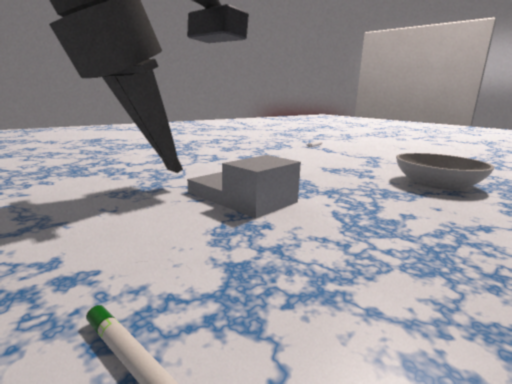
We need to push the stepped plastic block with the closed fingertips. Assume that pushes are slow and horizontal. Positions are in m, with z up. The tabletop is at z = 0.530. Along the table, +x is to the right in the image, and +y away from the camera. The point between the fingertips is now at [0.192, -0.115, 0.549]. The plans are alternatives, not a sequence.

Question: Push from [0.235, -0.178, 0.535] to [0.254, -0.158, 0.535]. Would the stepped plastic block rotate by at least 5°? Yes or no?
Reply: No

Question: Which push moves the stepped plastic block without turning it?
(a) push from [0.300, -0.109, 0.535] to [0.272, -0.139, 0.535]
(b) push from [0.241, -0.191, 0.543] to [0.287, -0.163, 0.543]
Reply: (a)

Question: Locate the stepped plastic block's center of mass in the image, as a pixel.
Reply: [249, 184]

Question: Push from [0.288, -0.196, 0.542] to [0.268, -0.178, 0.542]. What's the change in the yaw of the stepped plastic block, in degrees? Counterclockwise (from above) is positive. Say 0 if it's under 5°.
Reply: -18

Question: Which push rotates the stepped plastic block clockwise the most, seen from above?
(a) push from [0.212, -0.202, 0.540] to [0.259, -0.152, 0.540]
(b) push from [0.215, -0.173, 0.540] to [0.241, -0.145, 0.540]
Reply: (b)

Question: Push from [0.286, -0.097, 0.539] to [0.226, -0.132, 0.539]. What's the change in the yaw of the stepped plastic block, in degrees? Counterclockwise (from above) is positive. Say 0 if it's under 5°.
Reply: 42

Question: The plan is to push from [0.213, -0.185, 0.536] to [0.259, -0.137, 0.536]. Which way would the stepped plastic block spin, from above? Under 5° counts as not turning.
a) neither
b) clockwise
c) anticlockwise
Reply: b

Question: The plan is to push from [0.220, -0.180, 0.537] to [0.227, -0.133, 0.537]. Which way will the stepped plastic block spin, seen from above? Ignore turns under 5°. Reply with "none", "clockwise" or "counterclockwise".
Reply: clockwise

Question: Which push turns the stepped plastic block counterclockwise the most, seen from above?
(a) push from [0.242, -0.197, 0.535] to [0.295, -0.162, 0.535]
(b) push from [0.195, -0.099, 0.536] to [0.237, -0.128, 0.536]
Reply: (a)
